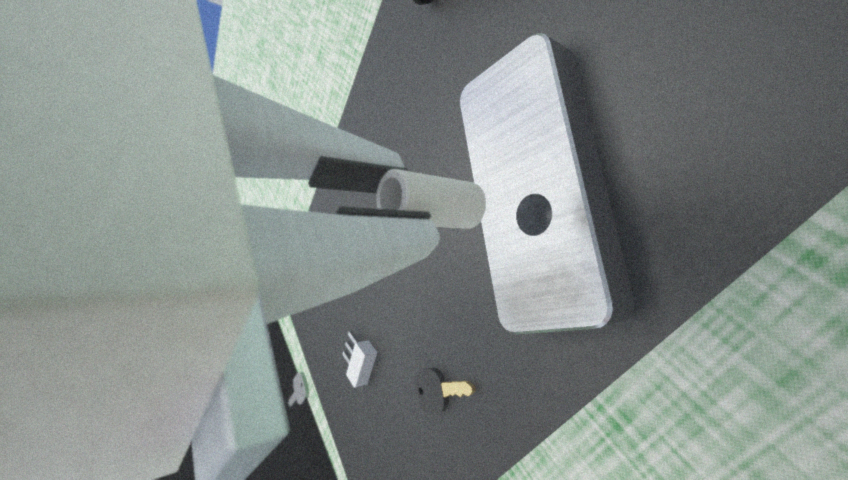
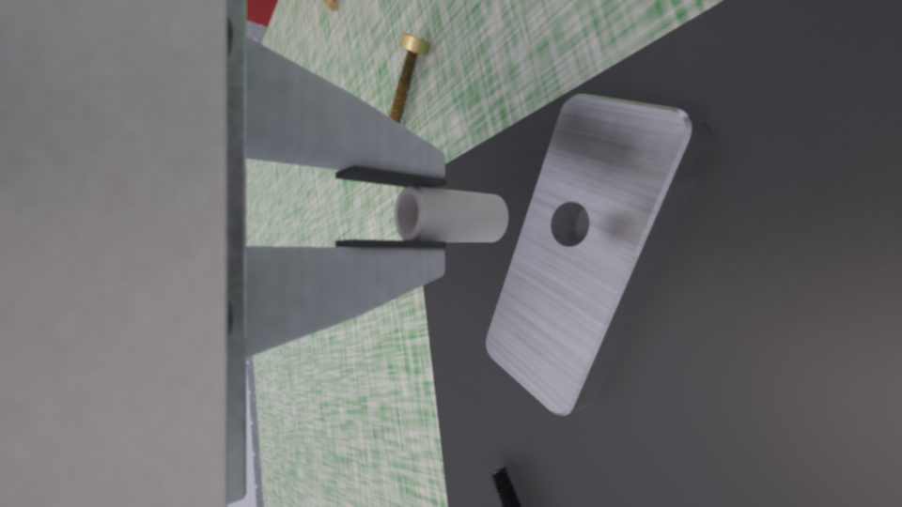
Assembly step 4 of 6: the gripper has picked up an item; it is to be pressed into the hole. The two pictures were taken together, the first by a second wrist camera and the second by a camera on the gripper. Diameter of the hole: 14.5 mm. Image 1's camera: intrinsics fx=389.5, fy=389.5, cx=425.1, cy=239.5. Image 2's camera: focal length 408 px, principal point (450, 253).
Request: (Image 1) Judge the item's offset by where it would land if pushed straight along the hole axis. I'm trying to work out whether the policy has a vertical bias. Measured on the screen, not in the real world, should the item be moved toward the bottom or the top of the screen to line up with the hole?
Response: Bottom

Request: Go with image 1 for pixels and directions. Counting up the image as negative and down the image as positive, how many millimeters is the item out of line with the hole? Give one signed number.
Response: -1.1 mm

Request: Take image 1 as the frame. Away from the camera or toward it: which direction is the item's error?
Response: Toward the camera.

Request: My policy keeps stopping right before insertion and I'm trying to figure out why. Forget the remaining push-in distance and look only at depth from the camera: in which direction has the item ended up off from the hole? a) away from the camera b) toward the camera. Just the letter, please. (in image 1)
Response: b
